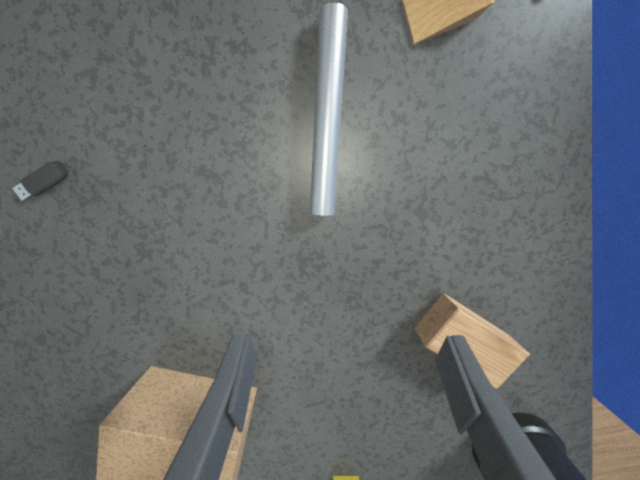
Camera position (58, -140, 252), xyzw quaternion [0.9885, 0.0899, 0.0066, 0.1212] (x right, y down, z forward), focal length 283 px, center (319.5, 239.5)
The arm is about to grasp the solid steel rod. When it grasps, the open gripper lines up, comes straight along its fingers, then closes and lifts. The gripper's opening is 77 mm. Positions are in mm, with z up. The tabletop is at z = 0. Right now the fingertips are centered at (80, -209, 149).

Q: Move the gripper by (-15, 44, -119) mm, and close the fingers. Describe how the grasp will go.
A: The fingers miss it, and close on air.

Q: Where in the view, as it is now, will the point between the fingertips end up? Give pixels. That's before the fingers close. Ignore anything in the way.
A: (326, 203)

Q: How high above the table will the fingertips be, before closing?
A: 30 mm
